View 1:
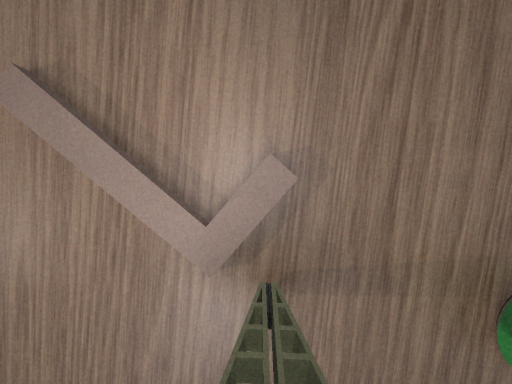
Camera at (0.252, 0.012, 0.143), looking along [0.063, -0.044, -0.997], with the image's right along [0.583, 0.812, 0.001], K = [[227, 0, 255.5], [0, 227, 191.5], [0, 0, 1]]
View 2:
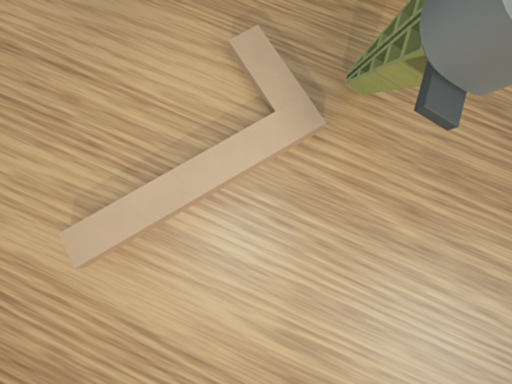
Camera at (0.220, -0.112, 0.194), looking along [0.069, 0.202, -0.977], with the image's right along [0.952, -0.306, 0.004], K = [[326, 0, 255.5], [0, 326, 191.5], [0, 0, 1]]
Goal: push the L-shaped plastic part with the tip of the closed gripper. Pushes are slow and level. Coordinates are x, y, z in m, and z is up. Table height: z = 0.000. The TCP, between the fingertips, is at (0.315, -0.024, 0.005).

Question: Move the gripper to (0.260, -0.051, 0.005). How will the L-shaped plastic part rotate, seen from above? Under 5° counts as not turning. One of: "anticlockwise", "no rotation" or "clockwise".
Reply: clockwise
